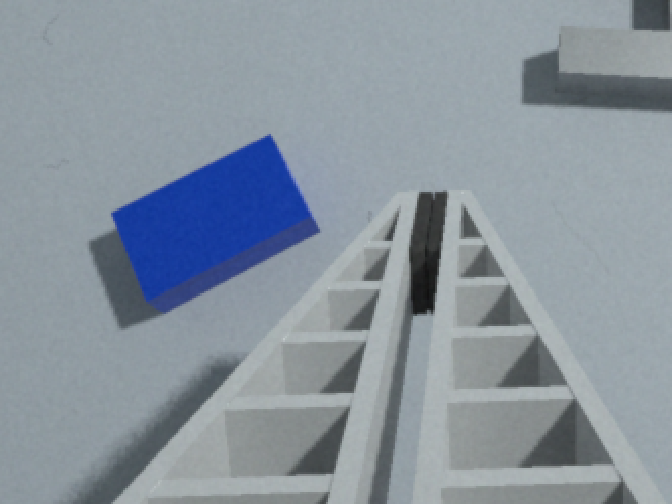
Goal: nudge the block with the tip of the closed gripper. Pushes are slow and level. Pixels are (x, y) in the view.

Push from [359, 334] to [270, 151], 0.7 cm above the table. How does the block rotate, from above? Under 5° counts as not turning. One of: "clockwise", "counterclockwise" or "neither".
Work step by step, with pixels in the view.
In the view, it goes mostly up.
The center of mass is at [218, 222].
The push's line passes right of the center of mass.
Pushing up, right of the center of mass, turns it counterclockwise.
Answer: counterclockwise
